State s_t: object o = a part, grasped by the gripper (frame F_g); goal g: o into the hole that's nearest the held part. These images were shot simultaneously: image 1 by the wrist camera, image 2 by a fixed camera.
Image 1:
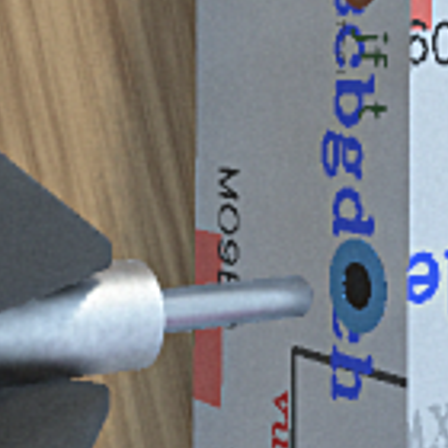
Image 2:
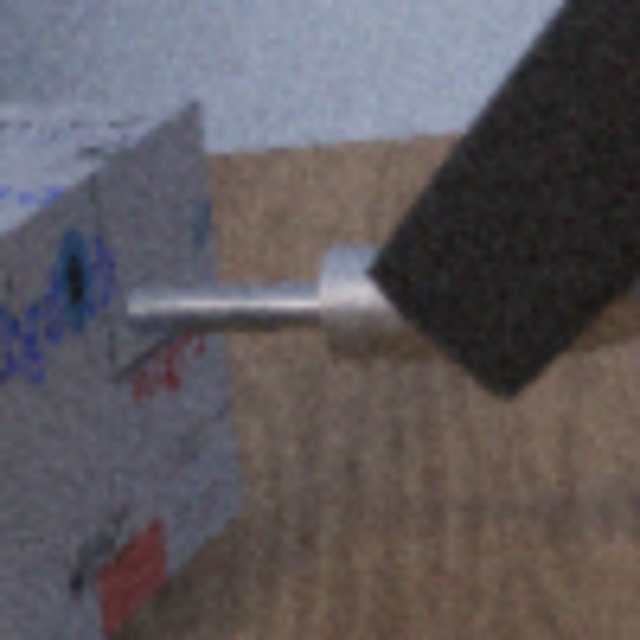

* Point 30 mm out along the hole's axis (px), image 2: (421, 268)

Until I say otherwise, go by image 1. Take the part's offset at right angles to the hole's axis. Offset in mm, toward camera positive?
-3.2 mm

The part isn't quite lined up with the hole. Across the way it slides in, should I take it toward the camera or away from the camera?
toward
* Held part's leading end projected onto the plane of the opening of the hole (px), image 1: (338, 291)
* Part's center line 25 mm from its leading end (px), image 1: (64, 321)
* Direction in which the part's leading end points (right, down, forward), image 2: [-0.92, 0.07, 0.38]
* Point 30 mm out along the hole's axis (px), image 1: (70, 317)
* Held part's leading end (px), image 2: (128, 312)

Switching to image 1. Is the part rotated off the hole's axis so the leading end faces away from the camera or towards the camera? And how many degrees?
0°
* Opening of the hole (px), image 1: (357, 285)
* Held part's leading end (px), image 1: (304, 295)
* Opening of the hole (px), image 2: (74, 280)
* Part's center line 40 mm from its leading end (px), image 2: (595, 296)
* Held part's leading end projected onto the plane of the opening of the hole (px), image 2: (82, 313)
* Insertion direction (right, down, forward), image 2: [-0.92, 0.07, 0.38]

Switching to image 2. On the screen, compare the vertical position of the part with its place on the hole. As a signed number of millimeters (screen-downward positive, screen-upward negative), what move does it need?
-2.8 mm

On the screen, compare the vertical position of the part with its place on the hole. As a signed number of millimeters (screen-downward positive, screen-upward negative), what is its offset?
+2.8 mm
